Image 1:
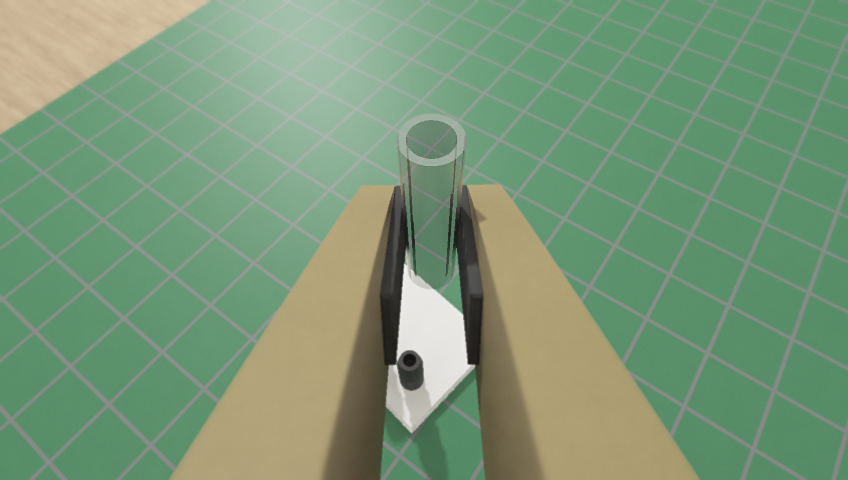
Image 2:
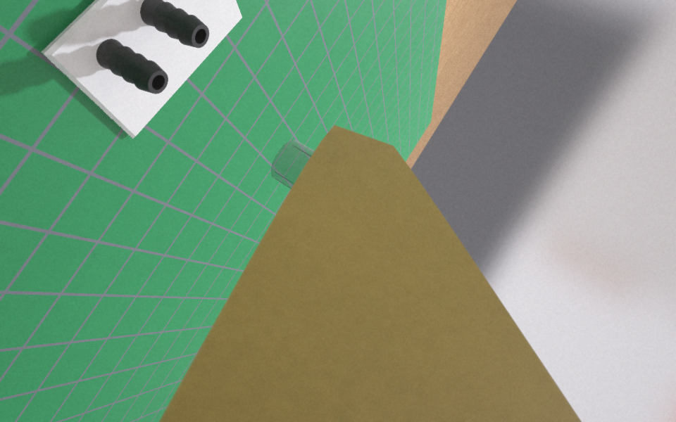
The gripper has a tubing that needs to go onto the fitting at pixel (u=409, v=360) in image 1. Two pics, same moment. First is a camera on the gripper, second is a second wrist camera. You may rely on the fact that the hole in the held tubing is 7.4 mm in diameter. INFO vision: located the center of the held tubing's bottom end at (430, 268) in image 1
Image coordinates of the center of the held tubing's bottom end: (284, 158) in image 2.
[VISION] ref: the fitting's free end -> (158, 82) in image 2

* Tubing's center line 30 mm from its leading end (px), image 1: (431, 181)
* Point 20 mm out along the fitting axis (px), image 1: (405, 329)
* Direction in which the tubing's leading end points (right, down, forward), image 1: [0.01, 0.52, 0.86]
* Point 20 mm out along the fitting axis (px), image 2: (228, 123)
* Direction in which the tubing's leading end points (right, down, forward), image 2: [-0.82, -0.51, 0.27]
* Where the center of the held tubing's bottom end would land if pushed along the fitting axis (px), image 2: (187, 101)
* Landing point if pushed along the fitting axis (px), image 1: (431, 323)

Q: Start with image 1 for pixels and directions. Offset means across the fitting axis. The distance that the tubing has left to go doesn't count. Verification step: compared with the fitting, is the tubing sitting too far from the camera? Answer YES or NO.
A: YES

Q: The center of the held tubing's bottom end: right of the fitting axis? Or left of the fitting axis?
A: Right

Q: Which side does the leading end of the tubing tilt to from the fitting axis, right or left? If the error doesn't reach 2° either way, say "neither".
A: neither

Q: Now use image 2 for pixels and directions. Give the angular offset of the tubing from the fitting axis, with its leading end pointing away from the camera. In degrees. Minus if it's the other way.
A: 1
